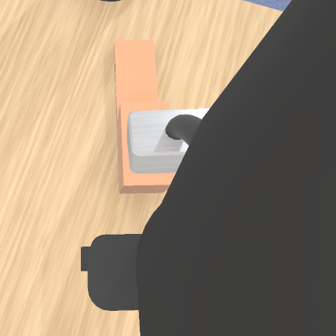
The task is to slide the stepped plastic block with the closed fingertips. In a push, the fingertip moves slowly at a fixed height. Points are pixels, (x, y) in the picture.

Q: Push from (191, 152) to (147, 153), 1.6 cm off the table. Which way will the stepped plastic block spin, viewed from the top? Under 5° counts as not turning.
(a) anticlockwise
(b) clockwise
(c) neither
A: b
